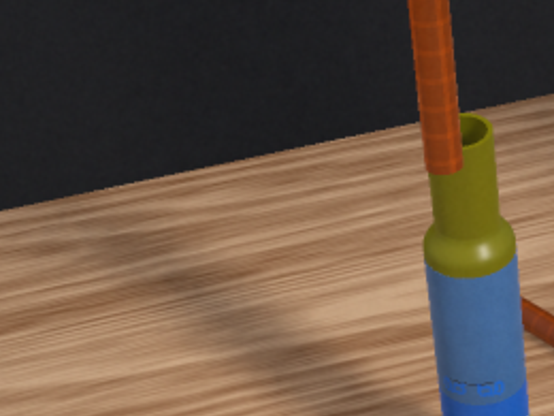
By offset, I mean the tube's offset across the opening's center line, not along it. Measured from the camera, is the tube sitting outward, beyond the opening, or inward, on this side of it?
Inward
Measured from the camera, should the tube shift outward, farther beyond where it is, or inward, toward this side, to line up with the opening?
Outward
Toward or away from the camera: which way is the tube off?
Toward the camera
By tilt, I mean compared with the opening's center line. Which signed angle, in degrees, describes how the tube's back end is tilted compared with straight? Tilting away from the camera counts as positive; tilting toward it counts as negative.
+5°
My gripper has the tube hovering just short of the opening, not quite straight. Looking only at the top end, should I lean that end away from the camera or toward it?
Toward the camera.
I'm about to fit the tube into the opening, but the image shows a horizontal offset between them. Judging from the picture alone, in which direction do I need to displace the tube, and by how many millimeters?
Right, 4.9 mm.
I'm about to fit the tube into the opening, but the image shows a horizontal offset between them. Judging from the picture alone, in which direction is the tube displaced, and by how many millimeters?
Left, 4.9 mm.
